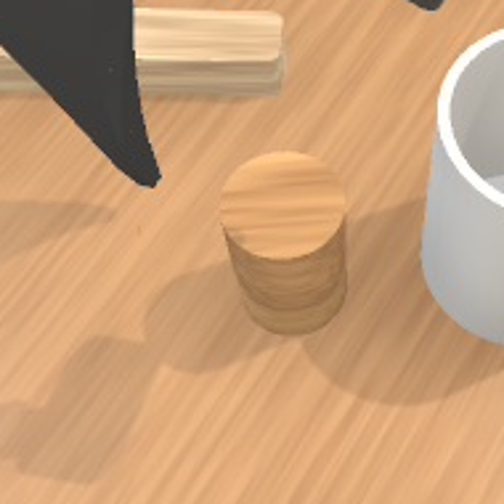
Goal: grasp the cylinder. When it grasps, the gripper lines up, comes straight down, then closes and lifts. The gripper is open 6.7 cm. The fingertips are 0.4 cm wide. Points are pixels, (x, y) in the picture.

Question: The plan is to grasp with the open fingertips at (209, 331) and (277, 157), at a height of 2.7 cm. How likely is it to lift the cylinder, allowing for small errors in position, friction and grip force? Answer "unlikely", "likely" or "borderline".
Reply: borderline
